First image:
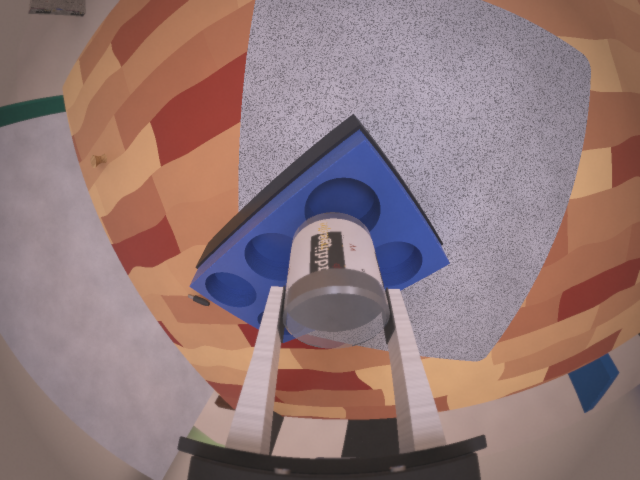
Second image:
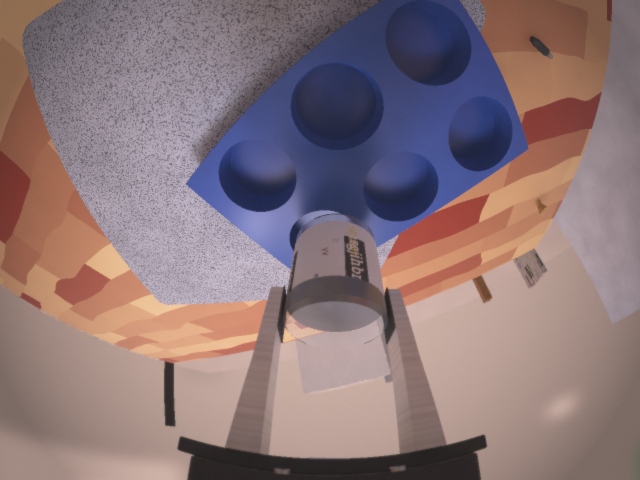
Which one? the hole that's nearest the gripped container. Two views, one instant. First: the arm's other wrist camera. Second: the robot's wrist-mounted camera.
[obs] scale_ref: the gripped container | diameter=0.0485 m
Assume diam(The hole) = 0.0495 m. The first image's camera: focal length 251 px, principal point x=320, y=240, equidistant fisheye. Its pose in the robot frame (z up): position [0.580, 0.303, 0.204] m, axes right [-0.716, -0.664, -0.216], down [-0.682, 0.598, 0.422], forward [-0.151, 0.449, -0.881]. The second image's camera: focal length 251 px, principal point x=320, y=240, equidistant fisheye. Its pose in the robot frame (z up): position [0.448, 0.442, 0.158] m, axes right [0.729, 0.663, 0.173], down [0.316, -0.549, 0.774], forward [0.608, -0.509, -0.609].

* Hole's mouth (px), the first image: x=342, y=212
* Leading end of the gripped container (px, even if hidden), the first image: x=332, y=244
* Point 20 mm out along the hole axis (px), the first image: x=344, y=231
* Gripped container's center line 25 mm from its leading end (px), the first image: x=333, y=273
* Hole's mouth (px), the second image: x=324, y=240
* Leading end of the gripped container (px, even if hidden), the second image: x=335, y=244
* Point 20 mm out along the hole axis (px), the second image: x=324, y=260
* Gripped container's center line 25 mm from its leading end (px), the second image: x=335, y=274
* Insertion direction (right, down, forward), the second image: [0.02, -0.63, 0.78]
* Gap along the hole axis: 18 mm
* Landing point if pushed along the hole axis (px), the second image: x=335, y=226
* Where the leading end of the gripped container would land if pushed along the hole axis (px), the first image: x=331, y=227

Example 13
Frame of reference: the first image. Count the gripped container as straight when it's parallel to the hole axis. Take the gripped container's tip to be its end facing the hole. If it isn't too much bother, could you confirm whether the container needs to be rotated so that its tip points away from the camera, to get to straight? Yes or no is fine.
No

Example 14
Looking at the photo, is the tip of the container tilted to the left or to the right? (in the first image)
To the left.

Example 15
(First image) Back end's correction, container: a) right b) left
b

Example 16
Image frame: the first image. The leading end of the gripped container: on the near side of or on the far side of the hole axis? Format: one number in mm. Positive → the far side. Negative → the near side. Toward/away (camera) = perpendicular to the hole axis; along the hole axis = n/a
11
